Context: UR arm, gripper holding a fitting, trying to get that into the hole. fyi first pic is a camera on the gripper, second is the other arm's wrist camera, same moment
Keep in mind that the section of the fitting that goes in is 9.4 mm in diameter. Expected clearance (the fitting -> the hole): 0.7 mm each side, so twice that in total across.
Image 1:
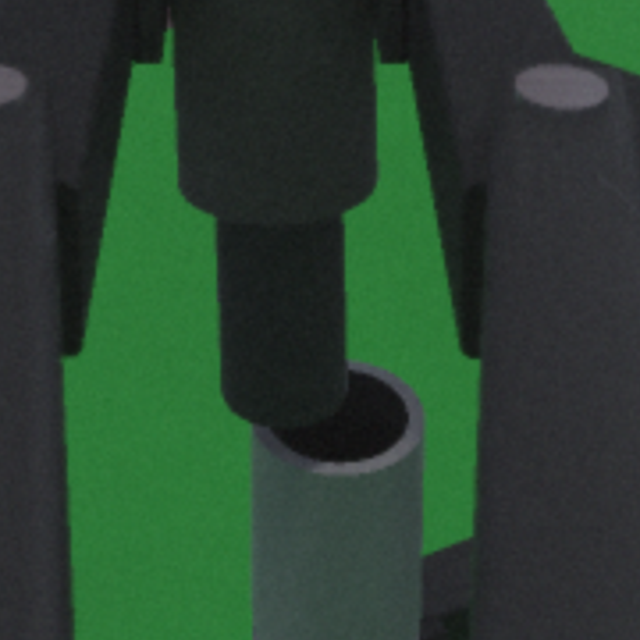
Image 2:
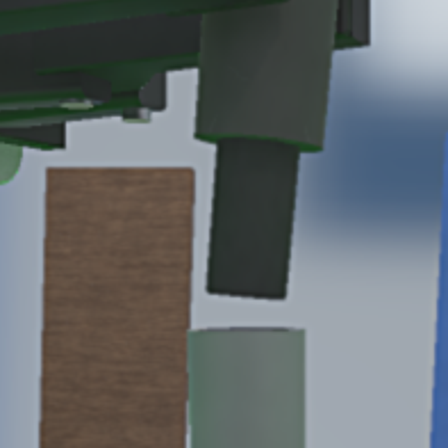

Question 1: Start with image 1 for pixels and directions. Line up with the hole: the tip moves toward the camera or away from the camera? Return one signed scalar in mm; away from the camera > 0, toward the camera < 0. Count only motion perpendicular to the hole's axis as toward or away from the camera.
+2.3
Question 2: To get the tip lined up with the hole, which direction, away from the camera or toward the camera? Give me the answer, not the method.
away
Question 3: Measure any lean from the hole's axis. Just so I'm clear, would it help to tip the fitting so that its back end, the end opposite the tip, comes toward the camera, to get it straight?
Yes
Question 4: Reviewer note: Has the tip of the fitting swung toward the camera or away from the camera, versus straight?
The tip has swung 5° toward the camera.
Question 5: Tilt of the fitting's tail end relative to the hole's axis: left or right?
left
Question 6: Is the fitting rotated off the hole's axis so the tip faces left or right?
right
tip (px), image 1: (284, 392)
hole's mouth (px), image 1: (337, 414)
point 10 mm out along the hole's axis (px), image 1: (338, 297)
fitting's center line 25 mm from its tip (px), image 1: (274, 69)
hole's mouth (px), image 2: (246, 329)
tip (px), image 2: (245, 297)
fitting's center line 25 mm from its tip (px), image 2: (265, 64)
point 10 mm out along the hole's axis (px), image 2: (245, 235)
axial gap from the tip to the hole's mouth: 3.4 mm
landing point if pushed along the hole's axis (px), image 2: (246, 327)
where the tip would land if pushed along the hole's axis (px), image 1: (284, 433)
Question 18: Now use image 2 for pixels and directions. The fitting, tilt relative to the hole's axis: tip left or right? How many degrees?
left, 6 degrees
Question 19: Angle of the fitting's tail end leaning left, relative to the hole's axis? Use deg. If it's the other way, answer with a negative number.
-6
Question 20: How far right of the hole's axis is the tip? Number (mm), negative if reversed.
-0.1
